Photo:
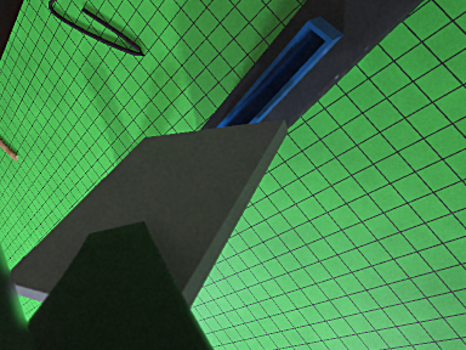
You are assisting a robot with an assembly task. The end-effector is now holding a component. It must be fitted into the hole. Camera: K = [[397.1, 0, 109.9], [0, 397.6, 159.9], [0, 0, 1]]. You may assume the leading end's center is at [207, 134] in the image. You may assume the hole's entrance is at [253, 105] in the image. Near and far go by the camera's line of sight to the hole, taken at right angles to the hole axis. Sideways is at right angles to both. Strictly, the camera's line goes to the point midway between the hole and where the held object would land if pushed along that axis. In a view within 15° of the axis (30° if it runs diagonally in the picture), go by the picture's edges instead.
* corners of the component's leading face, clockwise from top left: [145, 137], [284, 118], [288, 131], [149, 146]
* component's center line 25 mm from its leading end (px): [181, 166]
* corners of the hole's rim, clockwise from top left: [308, 27], [325, 41], [211, 162], [200, 151]
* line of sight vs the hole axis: 28°
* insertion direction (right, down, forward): [0.66, -0.36, 0.66]
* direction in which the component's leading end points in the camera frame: [0.56, -0.53, 0.64]
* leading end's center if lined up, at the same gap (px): [248, 108]
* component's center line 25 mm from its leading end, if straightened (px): [175, 155]
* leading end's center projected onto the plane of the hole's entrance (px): [213, 131]
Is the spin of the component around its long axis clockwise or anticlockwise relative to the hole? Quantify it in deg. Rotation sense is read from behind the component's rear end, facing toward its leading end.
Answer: 38° clockwise
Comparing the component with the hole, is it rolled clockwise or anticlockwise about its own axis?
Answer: clockwise
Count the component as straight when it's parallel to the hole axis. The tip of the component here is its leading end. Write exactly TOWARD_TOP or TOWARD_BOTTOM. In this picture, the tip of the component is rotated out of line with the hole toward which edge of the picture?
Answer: TOWARD_TOP
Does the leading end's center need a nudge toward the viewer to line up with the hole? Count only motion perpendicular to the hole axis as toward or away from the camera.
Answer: yes
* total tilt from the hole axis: 12°
